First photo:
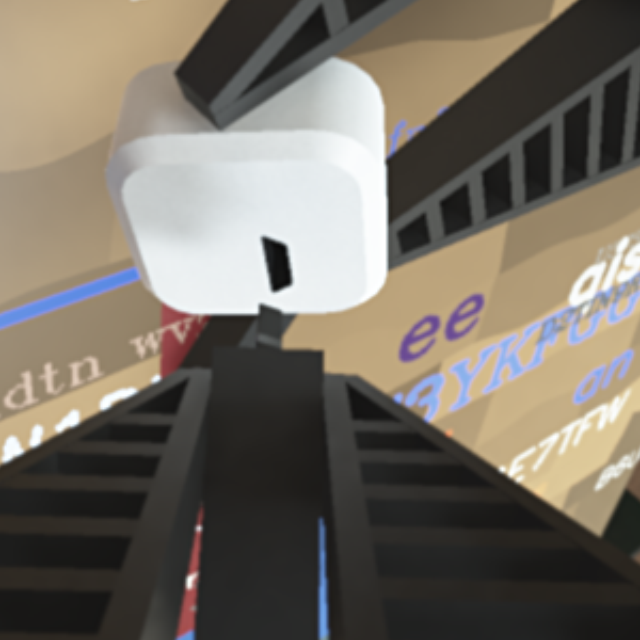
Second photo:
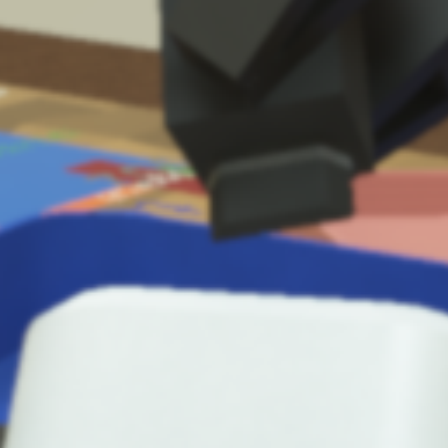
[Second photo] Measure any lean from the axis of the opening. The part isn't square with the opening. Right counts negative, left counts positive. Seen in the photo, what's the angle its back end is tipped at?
10.4°
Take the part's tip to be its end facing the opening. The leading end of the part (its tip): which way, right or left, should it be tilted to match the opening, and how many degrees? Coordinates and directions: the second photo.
Left, 10.4°
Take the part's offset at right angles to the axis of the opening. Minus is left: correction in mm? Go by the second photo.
-3 mm
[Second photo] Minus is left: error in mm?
3 mm
